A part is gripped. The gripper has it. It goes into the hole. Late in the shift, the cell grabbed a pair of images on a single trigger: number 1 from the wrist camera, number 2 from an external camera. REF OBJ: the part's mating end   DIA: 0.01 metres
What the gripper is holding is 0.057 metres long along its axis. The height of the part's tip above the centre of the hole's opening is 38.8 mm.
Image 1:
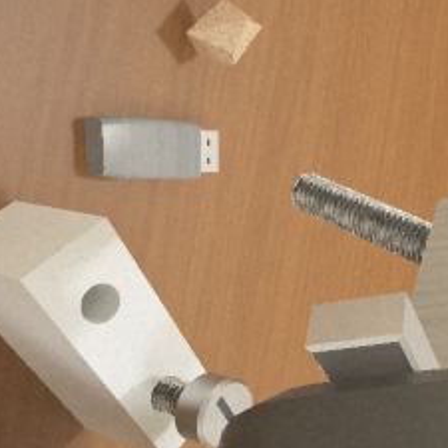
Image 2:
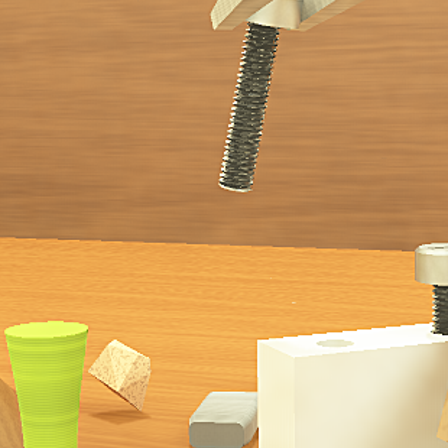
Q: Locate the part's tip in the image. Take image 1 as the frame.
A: (305, 190)
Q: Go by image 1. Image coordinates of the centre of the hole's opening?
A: (101, 303)
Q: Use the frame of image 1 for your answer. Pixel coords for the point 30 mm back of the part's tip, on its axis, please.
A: (396, 231)
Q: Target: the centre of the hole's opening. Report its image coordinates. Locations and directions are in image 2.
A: (335, 343)
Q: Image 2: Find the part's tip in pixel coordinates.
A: (234, 188)
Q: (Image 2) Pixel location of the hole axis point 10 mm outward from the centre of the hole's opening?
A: (334, 306)
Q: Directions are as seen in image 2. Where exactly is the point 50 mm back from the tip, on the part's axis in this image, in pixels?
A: (266, 13)
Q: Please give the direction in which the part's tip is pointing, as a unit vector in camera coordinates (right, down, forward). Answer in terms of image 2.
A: [-0.18, 0.95, 0.25]
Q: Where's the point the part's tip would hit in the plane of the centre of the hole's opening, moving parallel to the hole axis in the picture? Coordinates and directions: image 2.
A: (237, 321)
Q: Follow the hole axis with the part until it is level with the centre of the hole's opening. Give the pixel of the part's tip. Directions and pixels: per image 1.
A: (193, 176)
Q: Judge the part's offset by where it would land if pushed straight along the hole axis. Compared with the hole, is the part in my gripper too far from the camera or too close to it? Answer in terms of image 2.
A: It's too far from the camera.
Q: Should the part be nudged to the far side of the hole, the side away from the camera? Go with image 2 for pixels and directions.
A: No
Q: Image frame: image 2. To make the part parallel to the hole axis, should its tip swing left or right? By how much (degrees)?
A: Right, 11°
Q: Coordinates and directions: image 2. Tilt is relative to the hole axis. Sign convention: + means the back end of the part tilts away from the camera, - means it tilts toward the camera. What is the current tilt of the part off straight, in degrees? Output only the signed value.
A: -7
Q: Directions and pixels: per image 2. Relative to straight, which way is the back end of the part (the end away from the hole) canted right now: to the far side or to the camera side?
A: Camera side
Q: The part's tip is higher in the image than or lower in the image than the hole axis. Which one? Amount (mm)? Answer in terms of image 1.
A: Higher, 37.1 mm
